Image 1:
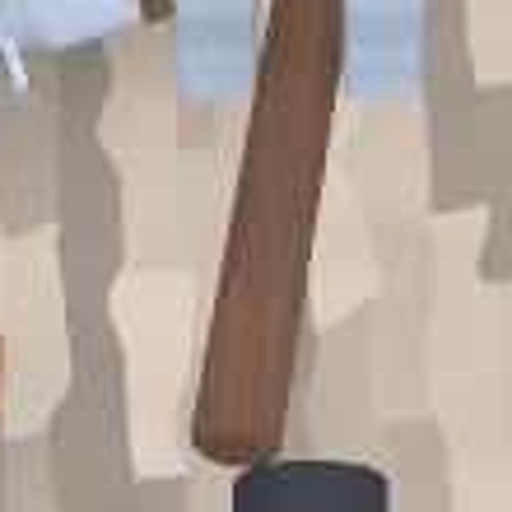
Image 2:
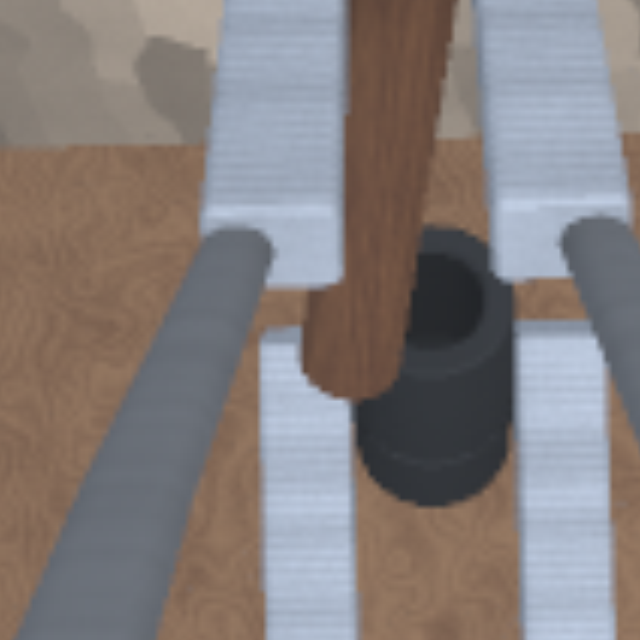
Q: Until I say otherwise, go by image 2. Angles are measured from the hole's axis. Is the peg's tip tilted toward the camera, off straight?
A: Yes.

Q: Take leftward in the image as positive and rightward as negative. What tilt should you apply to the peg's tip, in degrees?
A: -8°

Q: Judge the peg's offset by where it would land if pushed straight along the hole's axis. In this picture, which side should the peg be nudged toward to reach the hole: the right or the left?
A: It should be nudged toward the right.

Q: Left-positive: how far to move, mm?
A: -8.6 mm

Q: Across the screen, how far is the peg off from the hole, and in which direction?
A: 8.6 mm to the left

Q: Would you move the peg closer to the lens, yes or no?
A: No

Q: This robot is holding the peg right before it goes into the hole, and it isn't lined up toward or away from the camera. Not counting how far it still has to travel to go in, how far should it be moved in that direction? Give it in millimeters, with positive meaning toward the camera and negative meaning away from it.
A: -7.7 mm

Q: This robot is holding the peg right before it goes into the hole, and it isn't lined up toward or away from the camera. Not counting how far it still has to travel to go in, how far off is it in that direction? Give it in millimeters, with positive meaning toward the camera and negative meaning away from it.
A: +7.7 mm
